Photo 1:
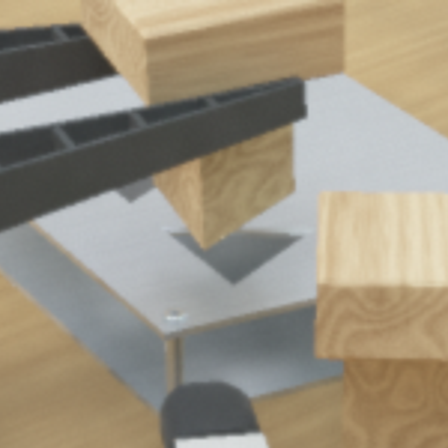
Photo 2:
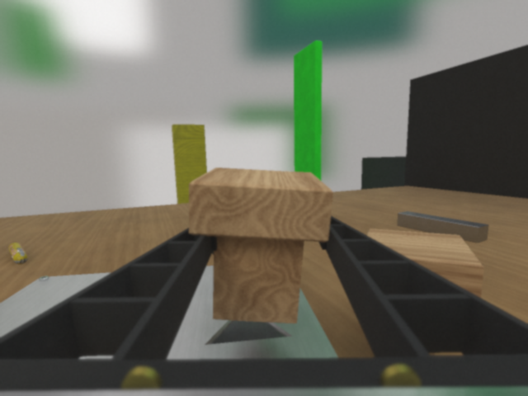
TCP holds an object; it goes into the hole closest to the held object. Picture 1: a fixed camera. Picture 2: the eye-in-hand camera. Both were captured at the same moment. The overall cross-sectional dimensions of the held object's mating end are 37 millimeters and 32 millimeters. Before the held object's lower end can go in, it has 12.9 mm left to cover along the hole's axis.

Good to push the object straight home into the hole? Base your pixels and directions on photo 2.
No. Tilt the object's top 4.2 deg left and 3.7 deg to the far side, pivoting on its tip. Twist it 7.5 deg counterclockwise, as seen from its top. Move the object 4 mm left and 7 mm to the far side. Then push it straight in.
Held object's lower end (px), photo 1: (218, 210)
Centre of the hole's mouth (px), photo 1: (236, 246)
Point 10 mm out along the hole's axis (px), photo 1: (236, 210)
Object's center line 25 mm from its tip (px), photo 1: (214, 121)
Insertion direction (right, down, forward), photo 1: [-0.02, 0.82, 0.58]
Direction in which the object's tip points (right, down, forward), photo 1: [0.01, 0.76, 0.65]
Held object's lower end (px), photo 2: (255, 308)
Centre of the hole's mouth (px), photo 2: (247, 326)
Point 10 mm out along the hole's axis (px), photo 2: (247, 307)
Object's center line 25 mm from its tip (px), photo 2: (258, 259)
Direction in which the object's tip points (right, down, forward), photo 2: [-0.06, 0.97, 0.23]
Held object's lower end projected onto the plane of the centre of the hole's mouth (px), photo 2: (256, 333)
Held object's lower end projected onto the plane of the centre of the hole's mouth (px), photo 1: (218, 257)
